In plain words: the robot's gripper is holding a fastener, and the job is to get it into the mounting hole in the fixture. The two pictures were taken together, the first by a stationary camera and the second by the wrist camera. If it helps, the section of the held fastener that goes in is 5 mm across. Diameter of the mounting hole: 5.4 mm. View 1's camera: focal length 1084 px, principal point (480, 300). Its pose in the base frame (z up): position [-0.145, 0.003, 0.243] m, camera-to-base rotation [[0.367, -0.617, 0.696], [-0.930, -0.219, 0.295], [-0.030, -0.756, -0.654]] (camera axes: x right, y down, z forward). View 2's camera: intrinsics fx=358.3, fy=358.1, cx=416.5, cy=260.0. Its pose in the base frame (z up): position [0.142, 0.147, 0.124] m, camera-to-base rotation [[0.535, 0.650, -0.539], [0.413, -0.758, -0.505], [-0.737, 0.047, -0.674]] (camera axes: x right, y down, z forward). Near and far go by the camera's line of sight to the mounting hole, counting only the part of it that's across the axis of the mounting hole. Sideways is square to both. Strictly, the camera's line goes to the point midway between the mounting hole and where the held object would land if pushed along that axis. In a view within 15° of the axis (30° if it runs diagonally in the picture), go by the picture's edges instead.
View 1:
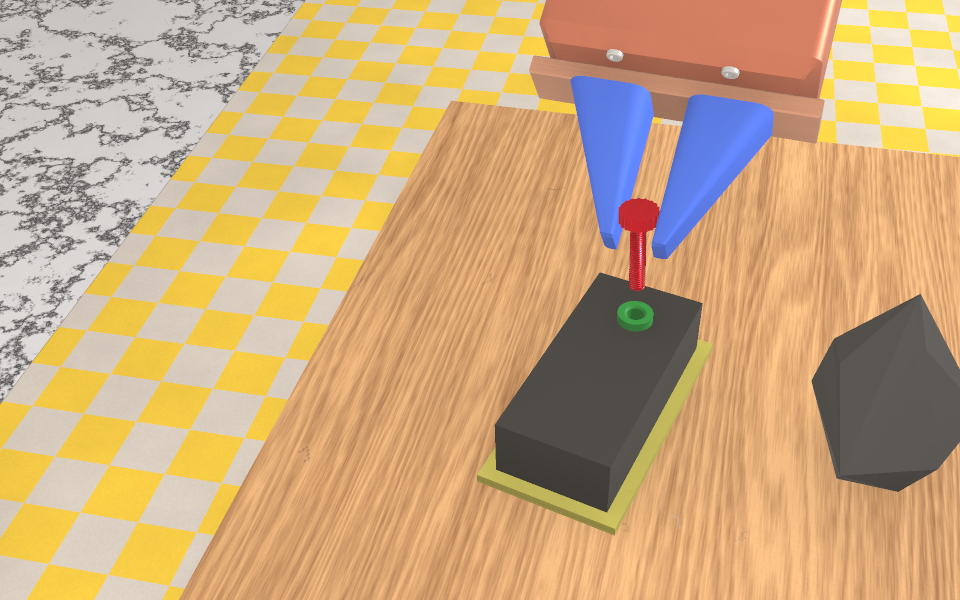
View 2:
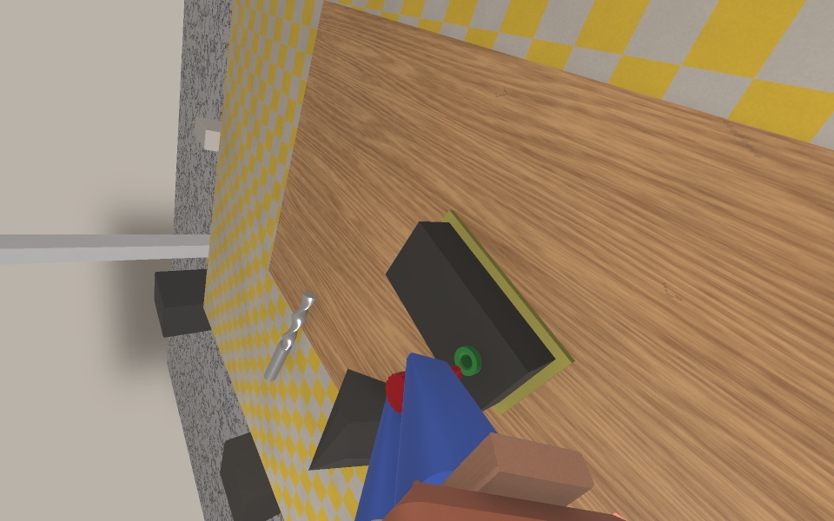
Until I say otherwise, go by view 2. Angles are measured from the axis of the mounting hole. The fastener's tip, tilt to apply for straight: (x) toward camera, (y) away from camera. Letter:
x
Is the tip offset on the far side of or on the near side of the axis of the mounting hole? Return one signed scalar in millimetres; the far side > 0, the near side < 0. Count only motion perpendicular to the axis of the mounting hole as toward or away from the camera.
-2
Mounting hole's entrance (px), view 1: (635, 312)
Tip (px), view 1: (636, 286)
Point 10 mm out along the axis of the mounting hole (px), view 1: (637, 287)
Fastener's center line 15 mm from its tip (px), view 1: (638, 247)
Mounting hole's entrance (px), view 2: (465, 361)
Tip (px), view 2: (457, 371)
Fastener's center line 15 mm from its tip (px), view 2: (428, 382)
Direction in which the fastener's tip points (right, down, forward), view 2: [0.71, -0.02, 0.70]
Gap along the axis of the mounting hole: 8 mm
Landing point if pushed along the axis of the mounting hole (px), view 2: (471, 366)
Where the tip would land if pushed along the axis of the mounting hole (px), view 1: (635, 306)
